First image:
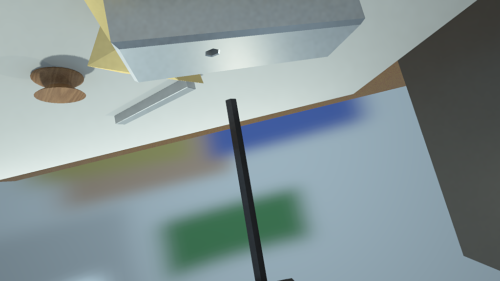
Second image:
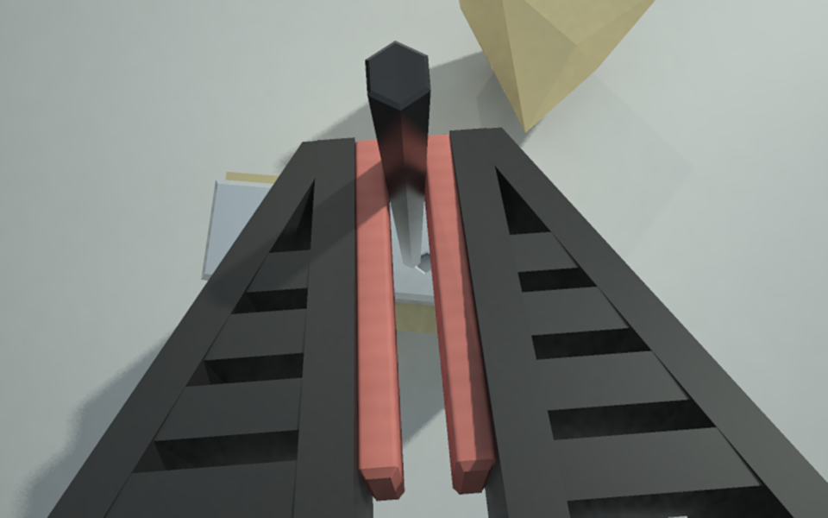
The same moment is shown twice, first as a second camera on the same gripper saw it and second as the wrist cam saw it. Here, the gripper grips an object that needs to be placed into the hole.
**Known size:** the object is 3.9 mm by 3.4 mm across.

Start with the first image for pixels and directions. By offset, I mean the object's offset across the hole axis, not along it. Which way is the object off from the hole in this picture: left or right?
right
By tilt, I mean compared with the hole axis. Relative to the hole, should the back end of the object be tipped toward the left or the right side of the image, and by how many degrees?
Toward the right side, 4 degrees
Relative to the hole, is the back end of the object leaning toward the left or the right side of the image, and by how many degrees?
Toward the left side, 4 degrees
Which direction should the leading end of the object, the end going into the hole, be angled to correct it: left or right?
left
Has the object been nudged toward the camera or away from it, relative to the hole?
Toward it
